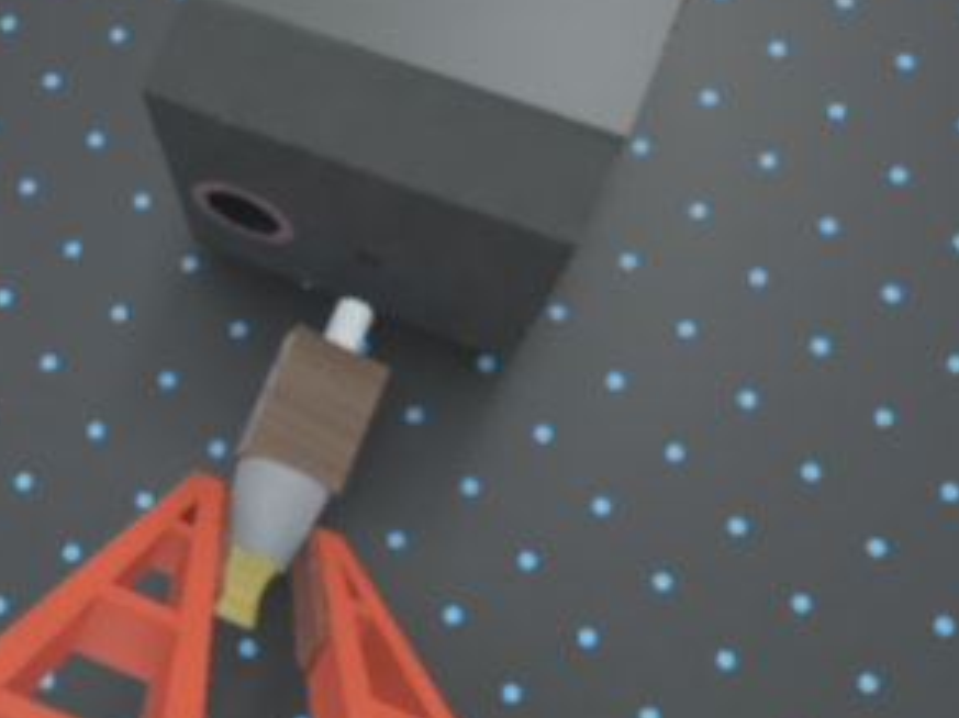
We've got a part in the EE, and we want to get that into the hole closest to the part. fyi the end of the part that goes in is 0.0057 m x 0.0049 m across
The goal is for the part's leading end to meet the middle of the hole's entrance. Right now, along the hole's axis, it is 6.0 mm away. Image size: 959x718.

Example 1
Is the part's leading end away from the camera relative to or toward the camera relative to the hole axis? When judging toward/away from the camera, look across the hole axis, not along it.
away
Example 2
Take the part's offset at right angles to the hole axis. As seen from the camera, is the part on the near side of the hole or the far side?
far
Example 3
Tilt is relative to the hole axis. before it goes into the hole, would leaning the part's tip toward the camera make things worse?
no
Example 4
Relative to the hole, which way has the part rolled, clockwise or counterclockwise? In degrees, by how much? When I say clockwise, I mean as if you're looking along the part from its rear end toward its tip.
Hard to tell from this view: probably between 48 degrees clockwise and 4 degrees clockwise. A closer look or another angle would help.
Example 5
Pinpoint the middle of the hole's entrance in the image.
x=372, y=261
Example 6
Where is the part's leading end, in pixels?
x=356, y=307
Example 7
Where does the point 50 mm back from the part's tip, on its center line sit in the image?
x=236, y=592
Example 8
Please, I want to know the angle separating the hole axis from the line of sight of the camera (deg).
69 degrees
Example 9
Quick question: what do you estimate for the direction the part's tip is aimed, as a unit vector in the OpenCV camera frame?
[0.39, -0.89, 0.24]
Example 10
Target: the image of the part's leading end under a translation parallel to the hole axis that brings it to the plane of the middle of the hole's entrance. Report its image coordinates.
x=370, y=275
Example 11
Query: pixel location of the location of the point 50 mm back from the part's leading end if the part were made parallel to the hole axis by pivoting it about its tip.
x=233, y=593
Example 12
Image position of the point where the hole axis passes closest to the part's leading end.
x=358, y=295
